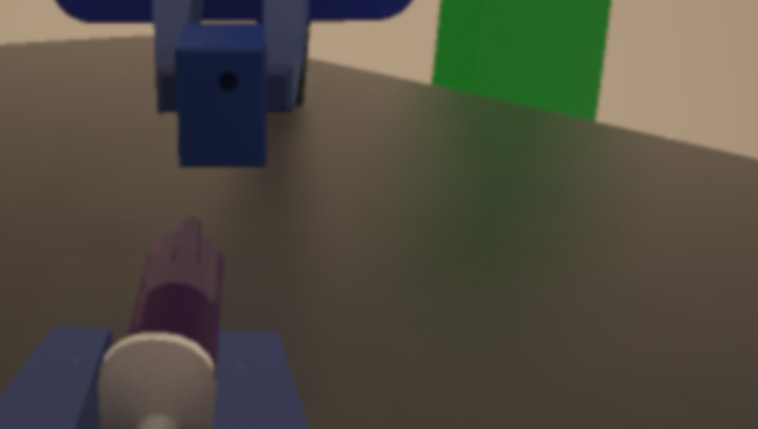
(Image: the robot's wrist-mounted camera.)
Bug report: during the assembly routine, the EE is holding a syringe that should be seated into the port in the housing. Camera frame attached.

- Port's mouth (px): (228, 81)
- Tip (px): (191, 226)
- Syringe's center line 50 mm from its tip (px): (168, 370)
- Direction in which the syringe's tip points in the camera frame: [-0.02, -0.26, 0.96]
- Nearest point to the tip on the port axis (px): (217, 172)
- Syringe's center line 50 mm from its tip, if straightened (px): (168, 370)
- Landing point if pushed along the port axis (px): (208, 122)
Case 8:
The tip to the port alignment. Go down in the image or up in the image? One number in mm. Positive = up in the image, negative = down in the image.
10
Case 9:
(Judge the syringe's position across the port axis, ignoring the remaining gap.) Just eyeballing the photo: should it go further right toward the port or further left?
It should go further right.
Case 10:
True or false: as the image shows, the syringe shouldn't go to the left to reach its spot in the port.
True
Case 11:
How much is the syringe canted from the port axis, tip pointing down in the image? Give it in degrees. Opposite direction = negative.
0
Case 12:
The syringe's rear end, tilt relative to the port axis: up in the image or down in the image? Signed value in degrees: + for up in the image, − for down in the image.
0
